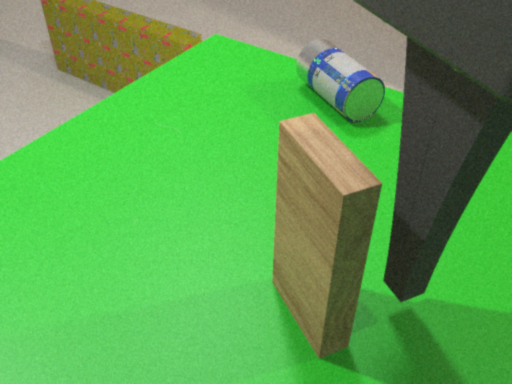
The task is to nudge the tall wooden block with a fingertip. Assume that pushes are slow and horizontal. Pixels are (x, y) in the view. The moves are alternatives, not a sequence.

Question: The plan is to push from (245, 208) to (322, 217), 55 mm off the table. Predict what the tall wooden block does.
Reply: It starts to tip over.

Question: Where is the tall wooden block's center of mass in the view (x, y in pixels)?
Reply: (316, 242)

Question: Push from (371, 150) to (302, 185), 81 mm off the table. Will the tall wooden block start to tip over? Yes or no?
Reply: Yes
